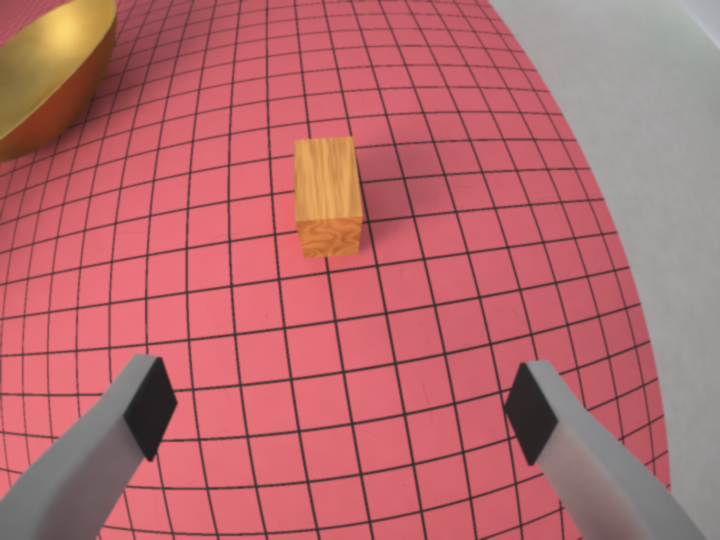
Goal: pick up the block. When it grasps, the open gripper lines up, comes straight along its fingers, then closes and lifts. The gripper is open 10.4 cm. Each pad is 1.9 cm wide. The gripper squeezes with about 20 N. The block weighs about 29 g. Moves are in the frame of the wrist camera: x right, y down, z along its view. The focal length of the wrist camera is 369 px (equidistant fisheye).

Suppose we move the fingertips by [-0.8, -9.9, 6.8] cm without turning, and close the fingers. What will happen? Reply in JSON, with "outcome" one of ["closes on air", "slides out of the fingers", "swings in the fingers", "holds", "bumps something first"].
{"outcome": "holds"}

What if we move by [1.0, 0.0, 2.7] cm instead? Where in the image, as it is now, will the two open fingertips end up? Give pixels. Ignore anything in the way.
[229, 362] and [508, 363]

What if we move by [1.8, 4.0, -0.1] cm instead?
[235, 500] and [543, 486]

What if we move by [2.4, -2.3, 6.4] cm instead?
[285, 294] and [507, 297]

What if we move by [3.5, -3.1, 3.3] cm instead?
[298, 276] and [559, 280]

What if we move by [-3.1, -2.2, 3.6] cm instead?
[144, 297] and [399, 305]

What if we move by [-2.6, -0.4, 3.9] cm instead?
[161, 341] and [411, 350]

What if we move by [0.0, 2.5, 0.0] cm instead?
[180, 454] and [502, 457]

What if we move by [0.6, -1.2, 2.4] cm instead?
[215, 332] and [503, 335]
